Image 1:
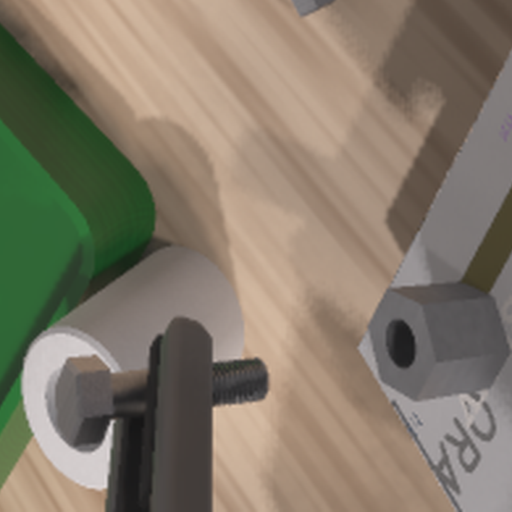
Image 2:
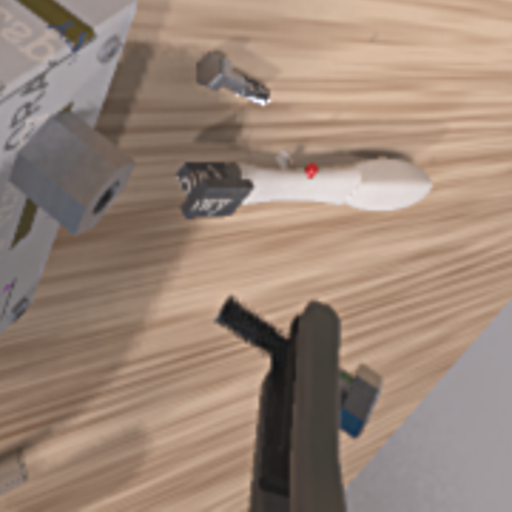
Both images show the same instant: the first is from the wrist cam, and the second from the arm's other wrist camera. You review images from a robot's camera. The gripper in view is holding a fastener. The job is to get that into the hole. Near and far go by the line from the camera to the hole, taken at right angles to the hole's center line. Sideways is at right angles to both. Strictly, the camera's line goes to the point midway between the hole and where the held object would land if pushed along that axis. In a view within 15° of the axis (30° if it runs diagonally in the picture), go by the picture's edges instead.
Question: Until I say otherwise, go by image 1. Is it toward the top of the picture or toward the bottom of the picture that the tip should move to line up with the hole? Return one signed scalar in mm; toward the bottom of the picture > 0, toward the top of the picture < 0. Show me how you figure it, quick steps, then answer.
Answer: Tip at [260, 379], hole at [400, 343]
Gap along the axis ≈ 21.2 mm
Pushed straight in, it lands at [409, 358]
Its miss has a component of 15.8 px toward the bottom of the picture
Scale that way ≈ 10.2 px/mm
Offset = 15.8 / 10.2 = 1.5 mm
So: -1.5
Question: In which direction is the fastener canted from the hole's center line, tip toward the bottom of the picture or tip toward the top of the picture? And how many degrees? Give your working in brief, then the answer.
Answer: Tip at [260, 379]
20 mm back along its center line: [81, 399]
If it were straight, that would be at [88, 403]
The difference has a component of 4.2 px toward the top of the picture
At about 12.53 px/mm, that's 4.2 / 12.53 = 0.3 mm
Its tail end leans asin(0.3 / 20) = 1° that way, so its tip points toward the bottom of the picture
So: 1 degree down
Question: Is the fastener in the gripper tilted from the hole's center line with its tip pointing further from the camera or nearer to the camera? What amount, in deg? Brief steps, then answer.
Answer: Tip at [260, 379]
20 mm back along its center line: [81, 399]
If it were straight, that would be at [88, 403]
The difference has a component of 7.5 px further from the camera
At about 4.84 px/mm, that's 7.5 / 4.84 = 1.5 mm
Its tail end leans asin(1.5 / 20) = 4° that way, so its tip points nearer to the camera
So: 4 degrees nearer
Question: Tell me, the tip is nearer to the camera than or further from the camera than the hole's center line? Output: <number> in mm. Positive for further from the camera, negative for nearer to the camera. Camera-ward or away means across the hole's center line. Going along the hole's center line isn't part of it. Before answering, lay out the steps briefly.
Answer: Image 1: tip at [260, 379], hole at [400, 343]
Image 2: tip at [222, 308], hole at [106, 197]
Let g be the gap along the axis, d the offset away from image 1's camera, and s the offset downward in image 1
s ≈ 1.5 mm
In image 1 it looks 15.1 mm out along the axis: 0.74 g + 0.67 d = 15.1
In image 2 it looks 1.4 mm across the axis (down is positive): -0.96 d + 0.29 s = 1.4
Solving: g = 21.3 mm, d = -1.0 mm
So: -1.0
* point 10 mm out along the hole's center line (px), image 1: [334, 351]
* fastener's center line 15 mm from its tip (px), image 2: [324, 377]
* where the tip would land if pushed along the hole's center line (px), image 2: [97, 205]
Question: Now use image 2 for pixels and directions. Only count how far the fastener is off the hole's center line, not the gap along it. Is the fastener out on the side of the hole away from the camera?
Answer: No
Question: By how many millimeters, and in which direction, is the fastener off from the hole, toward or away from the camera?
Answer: 1.2 mm toward the camera
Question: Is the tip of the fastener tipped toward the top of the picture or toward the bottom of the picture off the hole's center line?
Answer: down
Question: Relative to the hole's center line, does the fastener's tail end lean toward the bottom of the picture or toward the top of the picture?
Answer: up
